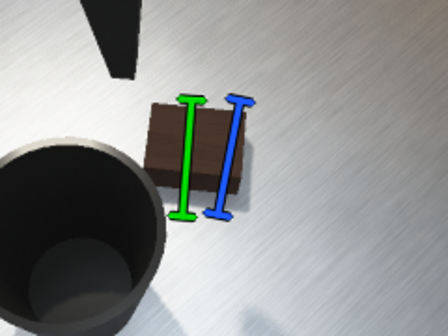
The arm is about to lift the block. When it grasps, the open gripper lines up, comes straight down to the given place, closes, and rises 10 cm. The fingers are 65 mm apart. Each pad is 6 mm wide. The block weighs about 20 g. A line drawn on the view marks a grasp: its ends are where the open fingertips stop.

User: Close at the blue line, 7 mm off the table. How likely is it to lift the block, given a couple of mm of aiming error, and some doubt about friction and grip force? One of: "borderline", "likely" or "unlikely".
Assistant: likely
